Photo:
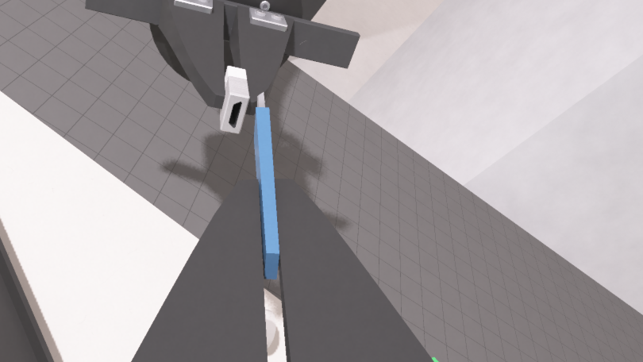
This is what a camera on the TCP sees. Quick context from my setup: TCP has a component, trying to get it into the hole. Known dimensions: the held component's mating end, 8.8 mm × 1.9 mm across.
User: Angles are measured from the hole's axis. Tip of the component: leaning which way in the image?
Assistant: Right
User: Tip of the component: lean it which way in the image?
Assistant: Left
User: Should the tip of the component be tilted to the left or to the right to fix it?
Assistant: The tip should be tilted to the left.
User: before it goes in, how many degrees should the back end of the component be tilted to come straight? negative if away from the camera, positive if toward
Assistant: -2°
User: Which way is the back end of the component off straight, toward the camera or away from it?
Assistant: Toward the camera, by 2°.
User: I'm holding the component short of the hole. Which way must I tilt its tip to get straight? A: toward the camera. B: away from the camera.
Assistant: A
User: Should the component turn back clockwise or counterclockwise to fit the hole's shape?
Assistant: clockwise
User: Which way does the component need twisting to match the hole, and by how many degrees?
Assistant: Clockwise, 12°
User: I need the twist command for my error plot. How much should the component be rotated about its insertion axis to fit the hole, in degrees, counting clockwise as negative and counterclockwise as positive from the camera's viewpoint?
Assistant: -12°
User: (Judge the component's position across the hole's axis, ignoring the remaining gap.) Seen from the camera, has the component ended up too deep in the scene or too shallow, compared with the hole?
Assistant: Too shallow
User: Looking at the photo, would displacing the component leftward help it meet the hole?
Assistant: Yes
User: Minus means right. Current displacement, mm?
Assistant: -8.4 mm
